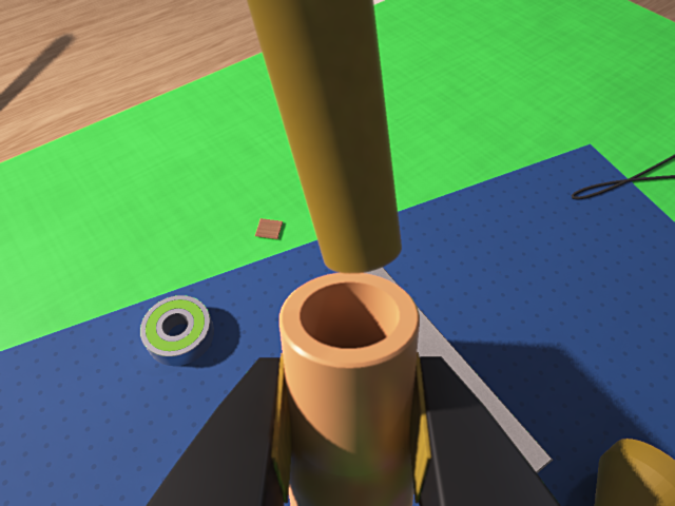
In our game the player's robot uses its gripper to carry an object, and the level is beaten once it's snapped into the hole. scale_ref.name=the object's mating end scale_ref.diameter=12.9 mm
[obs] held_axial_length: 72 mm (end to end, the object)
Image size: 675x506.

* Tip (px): (362, 251)
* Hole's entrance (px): (349, 312)
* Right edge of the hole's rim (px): (399, 313)
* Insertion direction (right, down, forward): [0.02, 0.82, 0.57]
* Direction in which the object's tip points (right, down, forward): [0.20, 0.85, 0.48]
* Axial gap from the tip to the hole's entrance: 11 mm
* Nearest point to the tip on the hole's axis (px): (348, 249)
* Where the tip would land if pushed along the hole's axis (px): (361, 315)
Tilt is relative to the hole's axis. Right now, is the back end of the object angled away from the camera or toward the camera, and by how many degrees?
Away from the camera, 5 degrees
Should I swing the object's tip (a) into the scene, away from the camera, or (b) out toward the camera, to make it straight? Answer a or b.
a
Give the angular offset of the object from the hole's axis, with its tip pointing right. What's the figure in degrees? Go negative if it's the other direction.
10
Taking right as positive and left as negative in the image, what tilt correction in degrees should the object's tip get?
-10°
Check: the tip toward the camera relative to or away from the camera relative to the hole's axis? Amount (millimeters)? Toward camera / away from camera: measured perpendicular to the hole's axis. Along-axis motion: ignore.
Toward, 1 mm
